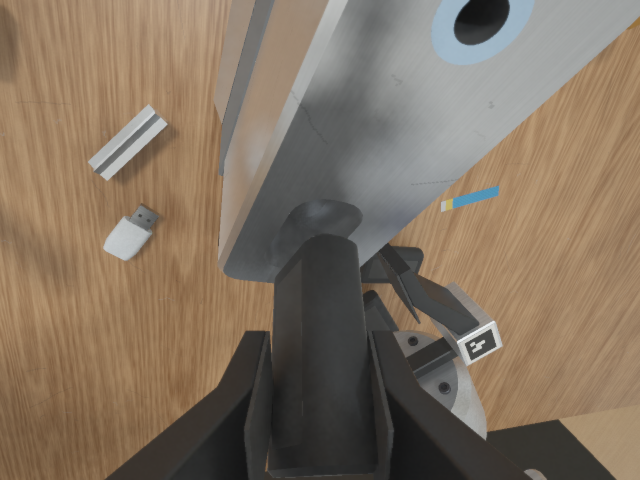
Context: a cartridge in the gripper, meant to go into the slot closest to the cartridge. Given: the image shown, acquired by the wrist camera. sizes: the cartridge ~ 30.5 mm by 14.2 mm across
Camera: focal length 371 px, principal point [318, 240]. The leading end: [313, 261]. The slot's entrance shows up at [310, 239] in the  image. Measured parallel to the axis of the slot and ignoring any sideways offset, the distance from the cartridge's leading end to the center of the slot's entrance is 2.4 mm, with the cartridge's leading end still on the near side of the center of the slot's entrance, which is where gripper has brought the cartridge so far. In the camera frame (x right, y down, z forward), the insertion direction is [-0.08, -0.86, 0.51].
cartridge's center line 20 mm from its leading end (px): [315, 334]
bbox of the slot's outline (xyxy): [264, 199, 362, 269]
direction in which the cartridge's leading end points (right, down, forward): [-0.03, -0.84, 0.54]
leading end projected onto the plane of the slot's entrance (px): [312, 253]
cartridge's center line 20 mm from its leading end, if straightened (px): [318, 335]
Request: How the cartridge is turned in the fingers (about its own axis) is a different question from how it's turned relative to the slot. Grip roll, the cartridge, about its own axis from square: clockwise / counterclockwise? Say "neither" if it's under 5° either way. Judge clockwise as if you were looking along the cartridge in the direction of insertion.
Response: clockwise
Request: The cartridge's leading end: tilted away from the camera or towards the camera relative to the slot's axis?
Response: away
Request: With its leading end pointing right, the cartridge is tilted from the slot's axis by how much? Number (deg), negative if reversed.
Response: 3
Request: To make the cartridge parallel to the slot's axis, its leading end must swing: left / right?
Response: left
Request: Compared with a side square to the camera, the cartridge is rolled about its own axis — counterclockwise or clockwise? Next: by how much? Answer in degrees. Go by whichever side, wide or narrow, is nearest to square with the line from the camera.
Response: 26° clockwise
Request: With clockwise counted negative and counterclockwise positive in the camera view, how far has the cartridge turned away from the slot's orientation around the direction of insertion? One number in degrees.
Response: -3°
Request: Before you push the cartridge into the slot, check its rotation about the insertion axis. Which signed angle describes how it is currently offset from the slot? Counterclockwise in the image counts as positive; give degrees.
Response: -3°
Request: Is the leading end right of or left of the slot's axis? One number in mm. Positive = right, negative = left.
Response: 0.4
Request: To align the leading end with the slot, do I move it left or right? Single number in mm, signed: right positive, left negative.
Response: -0.4
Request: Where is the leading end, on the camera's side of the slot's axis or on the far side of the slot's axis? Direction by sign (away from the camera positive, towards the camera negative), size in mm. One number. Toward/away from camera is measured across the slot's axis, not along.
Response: 7.7
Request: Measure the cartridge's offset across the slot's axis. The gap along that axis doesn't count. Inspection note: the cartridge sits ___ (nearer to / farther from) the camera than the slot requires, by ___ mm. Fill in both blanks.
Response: Farther from, 7.7 mm
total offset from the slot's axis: 7.7 mm
